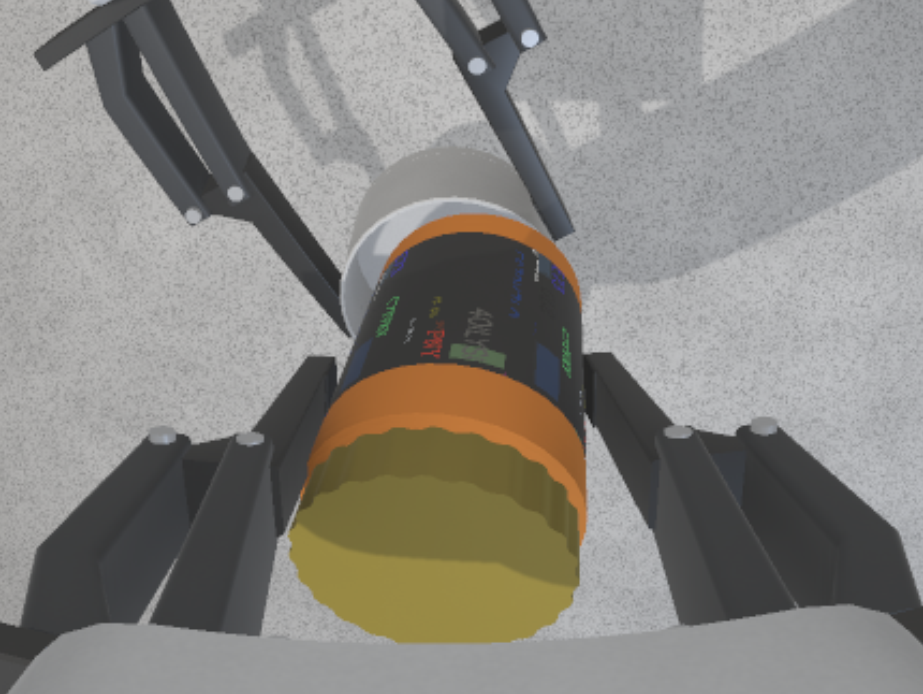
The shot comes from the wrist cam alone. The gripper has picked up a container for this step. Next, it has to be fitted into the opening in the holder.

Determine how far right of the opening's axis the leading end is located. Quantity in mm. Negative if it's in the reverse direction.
7.5
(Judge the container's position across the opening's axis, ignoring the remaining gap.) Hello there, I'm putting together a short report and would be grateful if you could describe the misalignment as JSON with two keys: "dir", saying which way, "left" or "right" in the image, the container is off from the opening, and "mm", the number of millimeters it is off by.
{"dir": "right", "mm": 7.5}
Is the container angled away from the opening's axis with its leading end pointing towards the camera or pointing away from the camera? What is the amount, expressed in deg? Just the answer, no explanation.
towards, 2°
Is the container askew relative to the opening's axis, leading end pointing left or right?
right
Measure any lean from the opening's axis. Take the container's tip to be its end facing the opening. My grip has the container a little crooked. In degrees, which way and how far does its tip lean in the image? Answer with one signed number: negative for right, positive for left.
-8°
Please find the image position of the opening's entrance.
(452, 301)
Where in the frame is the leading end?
(479, 300)
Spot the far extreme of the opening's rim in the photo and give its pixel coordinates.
(457, 387)
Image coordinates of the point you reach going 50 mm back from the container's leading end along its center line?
(459, 419)
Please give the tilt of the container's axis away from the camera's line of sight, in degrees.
33°
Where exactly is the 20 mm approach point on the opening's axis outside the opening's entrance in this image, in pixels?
(453, 340)
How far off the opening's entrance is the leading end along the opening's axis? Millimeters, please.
3.6 mm
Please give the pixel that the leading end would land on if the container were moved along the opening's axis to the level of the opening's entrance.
(479, 293)
